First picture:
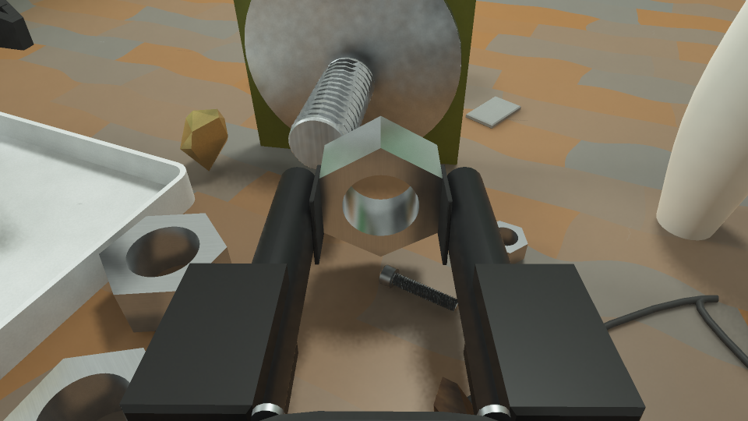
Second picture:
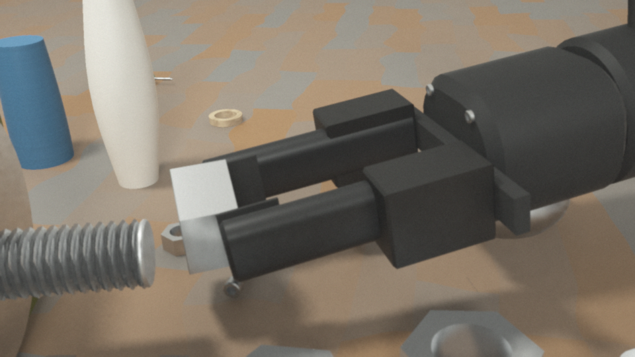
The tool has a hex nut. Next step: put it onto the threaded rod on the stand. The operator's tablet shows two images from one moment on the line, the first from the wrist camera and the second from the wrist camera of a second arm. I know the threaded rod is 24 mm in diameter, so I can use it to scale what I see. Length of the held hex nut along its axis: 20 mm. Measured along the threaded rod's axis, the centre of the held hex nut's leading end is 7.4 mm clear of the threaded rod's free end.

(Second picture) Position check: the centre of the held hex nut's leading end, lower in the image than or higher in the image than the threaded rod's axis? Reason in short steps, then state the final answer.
Leading end at (179, 222), threaded rod at (149, 252)
Gap along the axis ≈ 7.4 mm
Pushed straight on, it lands at (159, 224)
Its miss has a component of 27.7 px toward the top of the picture
Scale that way ≈ 2.82 px/mm
Offset = 27.7 / 2.82 = 9.8 mm
Final answer: higher
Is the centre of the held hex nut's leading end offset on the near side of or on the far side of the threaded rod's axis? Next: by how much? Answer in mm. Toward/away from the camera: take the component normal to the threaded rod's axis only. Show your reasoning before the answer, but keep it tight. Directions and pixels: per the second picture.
The second picture: leading end at (179, 222), threaded rod at (149, 252)
The first picture: leading end at (380, 171), threaded rod at (317, 146)
Let g be the gap along the axis, d the offset away from the second picture's camera, and s the offset downward in the second picture
s ≈ -9.8 mm
In the second picture it looks 11.5 mm out along the axis: 0.98 g + 0.18 d = 11.5
In the first picture it looks 23.8 mm across the axis (right is positive): 1.0 d - 0.07 s = 23.8
Solving: g = 7.5 mm, d = 23.1 mm
Final answer: far side, 23.1 mm
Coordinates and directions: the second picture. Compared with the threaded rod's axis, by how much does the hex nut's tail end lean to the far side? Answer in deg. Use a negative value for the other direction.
8
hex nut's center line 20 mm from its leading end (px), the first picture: (380, 206)
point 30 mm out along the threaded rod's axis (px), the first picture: (293, 196)
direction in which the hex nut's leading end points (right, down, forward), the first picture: [0.01, -0.62, 0.78]
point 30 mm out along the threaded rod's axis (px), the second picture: (238, 245)
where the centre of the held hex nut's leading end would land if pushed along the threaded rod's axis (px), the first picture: (384, 159)
